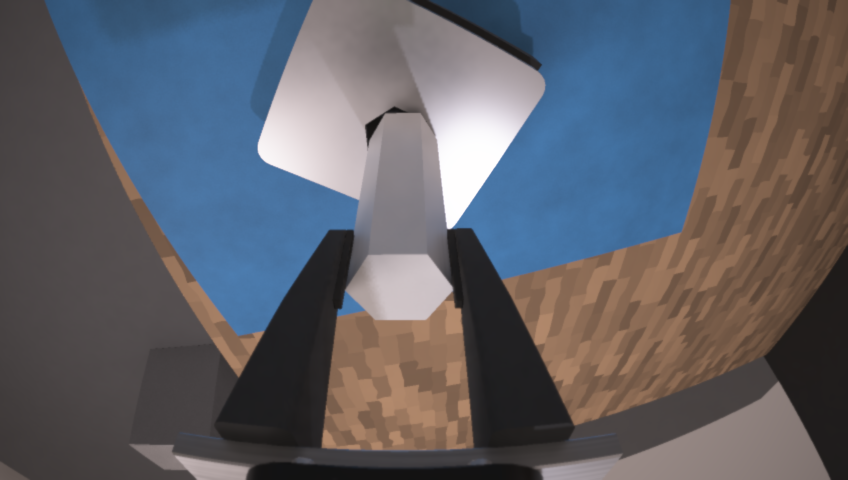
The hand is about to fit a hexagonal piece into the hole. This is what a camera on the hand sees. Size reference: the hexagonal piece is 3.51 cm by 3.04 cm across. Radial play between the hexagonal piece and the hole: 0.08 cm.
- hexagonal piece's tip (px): (403, 139)
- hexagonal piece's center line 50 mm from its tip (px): (401, 193)
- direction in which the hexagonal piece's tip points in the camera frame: [-0.03, -0.64, 0.77]
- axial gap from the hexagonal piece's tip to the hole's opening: 0.0022 m
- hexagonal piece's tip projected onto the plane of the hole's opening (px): (403, 138)
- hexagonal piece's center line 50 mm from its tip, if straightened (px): (401, 189)

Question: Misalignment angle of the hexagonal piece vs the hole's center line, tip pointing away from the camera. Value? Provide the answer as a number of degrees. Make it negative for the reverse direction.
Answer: -2
